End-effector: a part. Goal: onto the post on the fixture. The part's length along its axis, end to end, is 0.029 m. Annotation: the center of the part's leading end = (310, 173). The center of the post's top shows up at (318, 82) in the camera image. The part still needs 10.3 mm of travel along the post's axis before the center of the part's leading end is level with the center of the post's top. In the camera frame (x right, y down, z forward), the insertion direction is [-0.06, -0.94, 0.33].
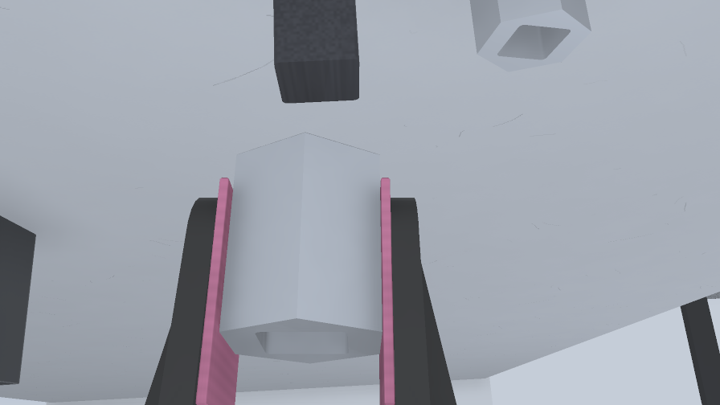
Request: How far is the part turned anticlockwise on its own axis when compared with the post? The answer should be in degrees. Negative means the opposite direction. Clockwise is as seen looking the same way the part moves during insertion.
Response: 0
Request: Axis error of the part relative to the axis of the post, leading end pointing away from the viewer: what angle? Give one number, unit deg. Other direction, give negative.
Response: 7
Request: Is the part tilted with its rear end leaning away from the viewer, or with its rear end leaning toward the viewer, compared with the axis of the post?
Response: toward
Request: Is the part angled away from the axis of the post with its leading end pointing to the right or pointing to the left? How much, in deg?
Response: right, 4°
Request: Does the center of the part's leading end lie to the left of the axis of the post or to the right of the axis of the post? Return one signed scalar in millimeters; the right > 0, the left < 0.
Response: -1.8
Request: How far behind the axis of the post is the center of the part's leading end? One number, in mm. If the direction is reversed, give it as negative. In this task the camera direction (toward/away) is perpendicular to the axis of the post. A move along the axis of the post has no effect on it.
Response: 12.3
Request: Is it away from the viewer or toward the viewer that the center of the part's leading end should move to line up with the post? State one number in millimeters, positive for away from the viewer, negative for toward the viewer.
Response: -12.3
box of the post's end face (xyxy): [273, 58, 359, 103]
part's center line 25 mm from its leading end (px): (305, 317)
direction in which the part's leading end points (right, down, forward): [0.00, -0.90, 0.45]
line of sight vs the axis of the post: 60°
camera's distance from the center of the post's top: 10.4 cm
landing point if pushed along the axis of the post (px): (309, 118)
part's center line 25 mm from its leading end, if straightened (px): (315, 321)
